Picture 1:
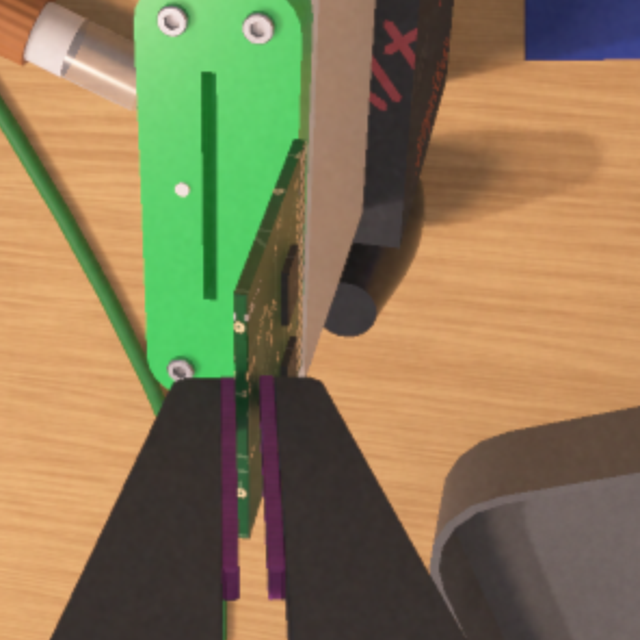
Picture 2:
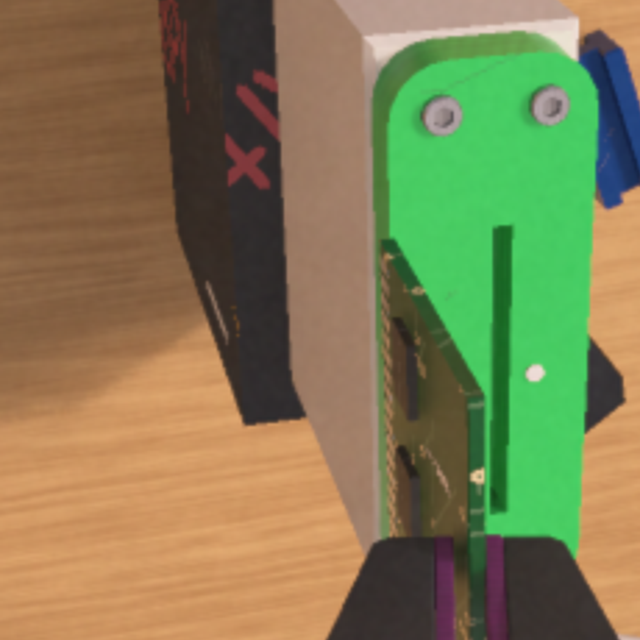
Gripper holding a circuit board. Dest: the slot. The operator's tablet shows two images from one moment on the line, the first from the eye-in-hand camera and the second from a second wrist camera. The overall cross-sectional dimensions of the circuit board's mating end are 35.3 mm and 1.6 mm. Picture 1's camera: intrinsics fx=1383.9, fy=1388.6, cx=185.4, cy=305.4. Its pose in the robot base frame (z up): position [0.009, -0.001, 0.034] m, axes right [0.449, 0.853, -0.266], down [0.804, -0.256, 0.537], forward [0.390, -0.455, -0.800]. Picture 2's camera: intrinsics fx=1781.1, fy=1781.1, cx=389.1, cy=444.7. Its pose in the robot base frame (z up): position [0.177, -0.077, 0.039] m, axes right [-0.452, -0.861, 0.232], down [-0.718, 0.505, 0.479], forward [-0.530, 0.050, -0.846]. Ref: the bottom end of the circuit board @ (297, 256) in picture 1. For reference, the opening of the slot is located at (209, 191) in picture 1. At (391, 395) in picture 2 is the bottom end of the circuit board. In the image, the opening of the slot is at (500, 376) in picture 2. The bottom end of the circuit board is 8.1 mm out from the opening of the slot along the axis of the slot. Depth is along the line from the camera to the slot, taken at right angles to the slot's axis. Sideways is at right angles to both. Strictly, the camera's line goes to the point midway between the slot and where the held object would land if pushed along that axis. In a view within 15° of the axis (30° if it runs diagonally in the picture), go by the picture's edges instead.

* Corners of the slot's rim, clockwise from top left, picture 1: (200, 71), (216, 72), (217, 301), (203, 299)
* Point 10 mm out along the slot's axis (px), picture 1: (190, 227)
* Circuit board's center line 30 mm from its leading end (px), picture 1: (252, 393)
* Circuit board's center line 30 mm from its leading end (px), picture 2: (461, 543)
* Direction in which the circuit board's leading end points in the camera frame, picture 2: [-0.21, -0.47, 0.86]
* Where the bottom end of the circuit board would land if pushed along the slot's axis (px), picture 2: (374, 361)
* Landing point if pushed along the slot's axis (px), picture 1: (309, 227)

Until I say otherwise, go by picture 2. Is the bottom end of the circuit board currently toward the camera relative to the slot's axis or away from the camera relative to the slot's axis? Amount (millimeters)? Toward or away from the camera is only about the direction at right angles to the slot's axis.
Toward, 9.6 mm

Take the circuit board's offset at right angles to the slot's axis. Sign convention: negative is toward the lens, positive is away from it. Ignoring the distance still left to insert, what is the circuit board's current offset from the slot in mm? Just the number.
-9.6

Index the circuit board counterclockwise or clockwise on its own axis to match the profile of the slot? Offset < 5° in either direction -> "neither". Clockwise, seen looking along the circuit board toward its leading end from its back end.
neither
